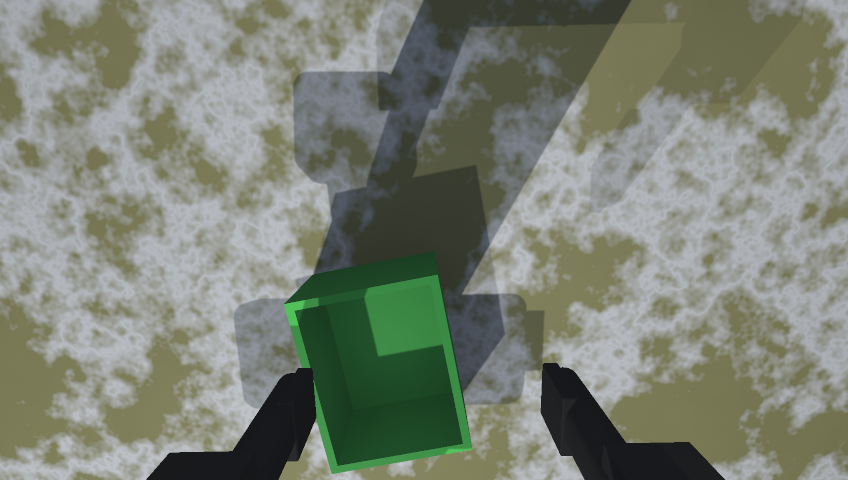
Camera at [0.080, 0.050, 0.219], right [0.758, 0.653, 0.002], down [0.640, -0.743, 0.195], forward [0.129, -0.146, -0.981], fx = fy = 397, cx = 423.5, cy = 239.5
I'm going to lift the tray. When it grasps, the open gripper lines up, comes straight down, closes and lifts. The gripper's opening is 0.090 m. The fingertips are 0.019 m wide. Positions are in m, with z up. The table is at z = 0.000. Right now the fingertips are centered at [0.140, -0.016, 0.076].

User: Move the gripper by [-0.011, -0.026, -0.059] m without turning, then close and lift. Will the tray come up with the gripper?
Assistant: Yes
